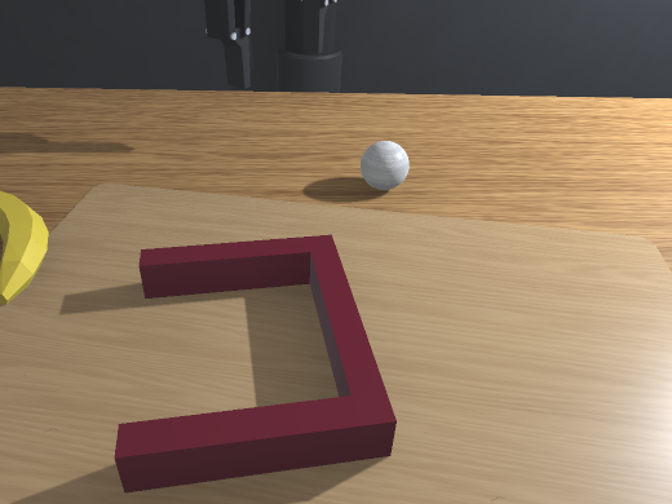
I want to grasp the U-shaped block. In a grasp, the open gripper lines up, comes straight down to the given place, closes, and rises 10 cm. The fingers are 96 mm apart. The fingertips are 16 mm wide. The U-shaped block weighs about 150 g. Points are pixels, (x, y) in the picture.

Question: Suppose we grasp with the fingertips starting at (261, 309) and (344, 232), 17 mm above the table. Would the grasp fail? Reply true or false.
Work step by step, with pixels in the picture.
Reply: Way in: clear.
The fingers overlap it by 10 mm from their tips.
Width at the pads: 32 mm
Once gripped, the pads press on it about 20° from head-on.
Weight: about 150 g
Center of mass: (278, 335), 72 mm horizontally from the middle of where it's gripped
The pads can hold that.
Answer: false
